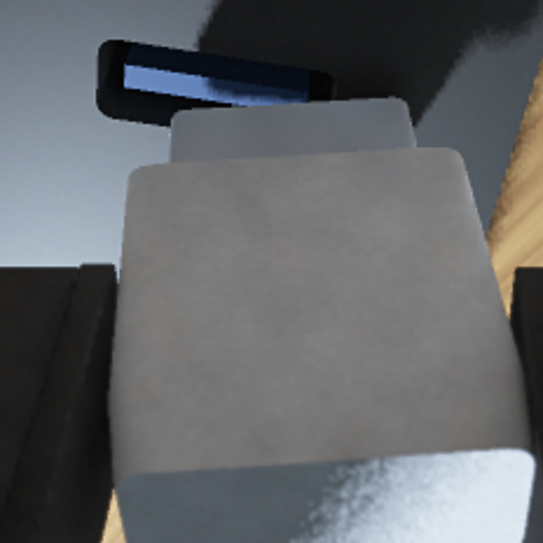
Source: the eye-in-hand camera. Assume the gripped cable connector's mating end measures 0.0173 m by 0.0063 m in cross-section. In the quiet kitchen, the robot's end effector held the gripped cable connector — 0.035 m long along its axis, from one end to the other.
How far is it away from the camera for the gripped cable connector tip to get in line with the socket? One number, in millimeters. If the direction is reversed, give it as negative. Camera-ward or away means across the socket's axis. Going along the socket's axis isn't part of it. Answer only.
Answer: -1.0

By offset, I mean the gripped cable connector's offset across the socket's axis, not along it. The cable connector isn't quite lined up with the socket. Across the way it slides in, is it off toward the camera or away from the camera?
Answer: away

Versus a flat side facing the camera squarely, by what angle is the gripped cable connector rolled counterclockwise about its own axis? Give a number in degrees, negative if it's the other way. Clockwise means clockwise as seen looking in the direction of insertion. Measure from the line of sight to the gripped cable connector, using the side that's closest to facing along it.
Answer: -2

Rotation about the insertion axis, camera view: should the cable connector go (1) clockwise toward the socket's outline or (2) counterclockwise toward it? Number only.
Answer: 1

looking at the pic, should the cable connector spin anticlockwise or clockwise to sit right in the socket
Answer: clockwise

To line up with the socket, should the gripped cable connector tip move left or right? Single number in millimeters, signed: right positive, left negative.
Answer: -6.0

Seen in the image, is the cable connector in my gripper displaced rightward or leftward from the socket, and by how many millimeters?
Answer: Rightward, 6.0 mm

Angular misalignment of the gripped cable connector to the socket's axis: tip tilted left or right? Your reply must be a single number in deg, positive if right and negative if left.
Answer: -7

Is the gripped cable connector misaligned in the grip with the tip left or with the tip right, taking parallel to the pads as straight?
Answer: Left
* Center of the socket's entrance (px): (215, 95)
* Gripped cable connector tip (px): (290, 138)
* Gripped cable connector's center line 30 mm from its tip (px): (318, 440)
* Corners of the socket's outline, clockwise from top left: (98, 36), (339, 73), (324, 151), (95, 116)
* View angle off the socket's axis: 31 degrees
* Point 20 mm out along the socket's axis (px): (179, 259)
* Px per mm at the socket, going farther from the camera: 11.7
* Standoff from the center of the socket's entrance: 2.6 mm
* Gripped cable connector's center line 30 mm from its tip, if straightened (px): (257, 432)
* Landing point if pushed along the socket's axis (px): (292, 120)
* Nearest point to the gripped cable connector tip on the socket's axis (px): (211, 113)
